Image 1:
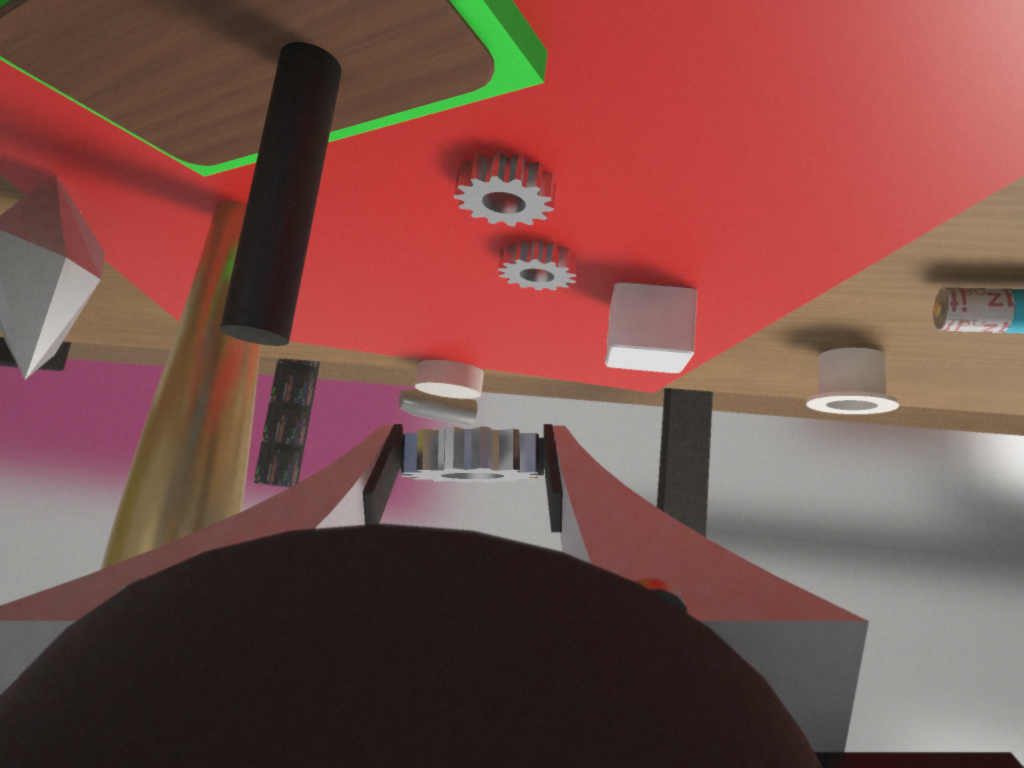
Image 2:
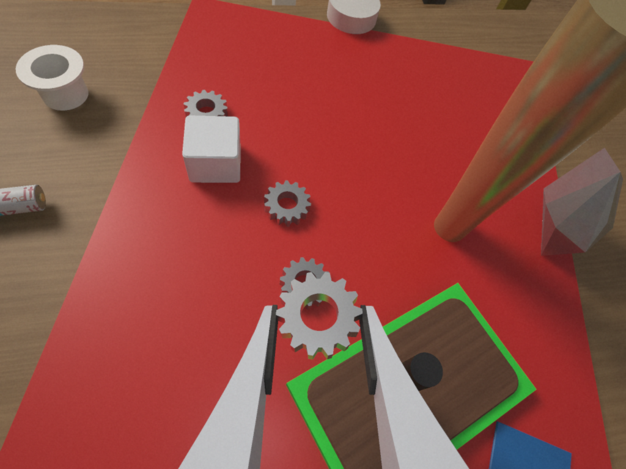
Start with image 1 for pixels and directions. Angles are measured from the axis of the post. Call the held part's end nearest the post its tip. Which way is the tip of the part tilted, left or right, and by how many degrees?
Left, 6 degrees
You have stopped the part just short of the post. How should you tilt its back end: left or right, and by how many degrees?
Left, 6°
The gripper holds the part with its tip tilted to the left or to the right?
The tip is tilted to the left.
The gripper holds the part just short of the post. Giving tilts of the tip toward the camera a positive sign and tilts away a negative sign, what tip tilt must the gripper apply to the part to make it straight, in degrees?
+2°
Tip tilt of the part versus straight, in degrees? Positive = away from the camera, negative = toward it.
+2°
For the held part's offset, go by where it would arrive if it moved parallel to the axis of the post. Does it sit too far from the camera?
Yes.
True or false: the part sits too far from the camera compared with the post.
True
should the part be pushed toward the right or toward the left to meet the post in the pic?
toward the left
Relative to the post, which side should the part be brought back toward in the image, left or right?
Left
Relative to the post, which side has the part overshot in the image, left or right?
Right
